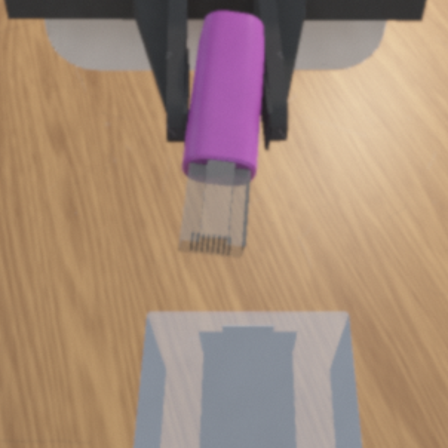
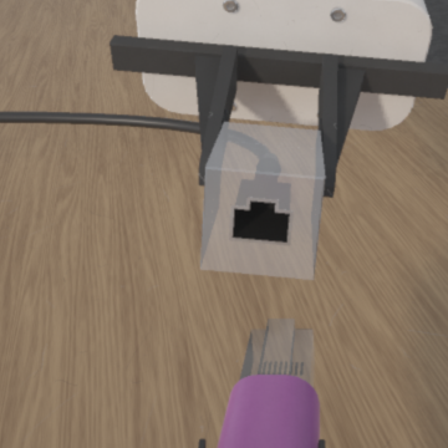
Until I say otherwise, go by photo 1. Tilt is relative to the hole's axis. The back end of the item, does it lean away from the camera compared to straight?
No

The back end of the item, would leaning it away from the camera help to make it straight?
Yes

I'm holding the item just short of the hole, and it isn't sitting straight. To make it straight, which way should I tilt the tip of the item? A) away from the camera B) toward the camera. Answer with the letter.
B

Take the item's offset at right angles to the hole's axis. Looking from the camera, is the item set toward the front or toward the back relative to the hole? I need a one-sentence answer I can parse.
It is set toward the back.

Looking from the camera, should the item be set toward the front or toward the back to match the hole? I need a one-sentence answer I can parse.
It should be set toward the front.

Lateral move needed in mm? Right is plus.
6.1 mm

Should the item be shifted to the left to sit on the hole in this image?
No

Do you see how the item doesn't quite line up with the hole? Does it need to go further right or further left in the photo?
It needs to go further right.

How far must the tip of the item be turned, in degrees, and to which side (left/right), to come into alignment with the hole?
4 degrees, right

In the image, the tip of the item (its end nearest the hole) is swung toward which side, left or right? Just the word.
left

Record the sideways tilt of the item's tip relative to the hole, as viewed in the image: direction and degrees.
Left, 4°
